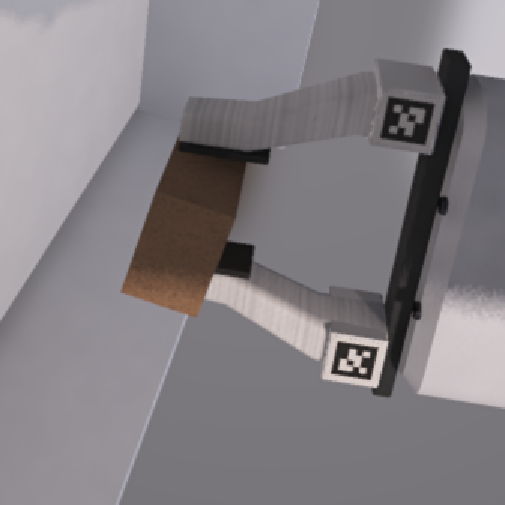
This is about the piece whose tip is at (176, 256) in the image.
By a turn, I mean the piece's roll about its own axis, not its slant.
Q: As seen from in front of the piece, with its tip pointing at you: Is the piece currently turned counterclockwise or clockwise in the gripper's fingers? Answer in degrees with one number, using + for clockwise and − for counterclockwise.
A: 11
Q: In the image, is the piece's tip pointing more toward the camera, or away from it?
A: toward
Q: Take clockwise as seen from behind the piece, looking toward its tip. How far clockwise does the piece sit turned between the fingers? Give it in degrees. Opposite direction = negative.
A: -11
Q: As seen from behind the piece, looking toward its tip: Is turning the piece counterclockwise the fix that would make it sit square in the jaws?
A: no
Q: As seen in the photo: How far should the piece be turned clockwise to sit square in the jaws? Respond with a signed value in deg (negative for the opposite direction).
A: -11
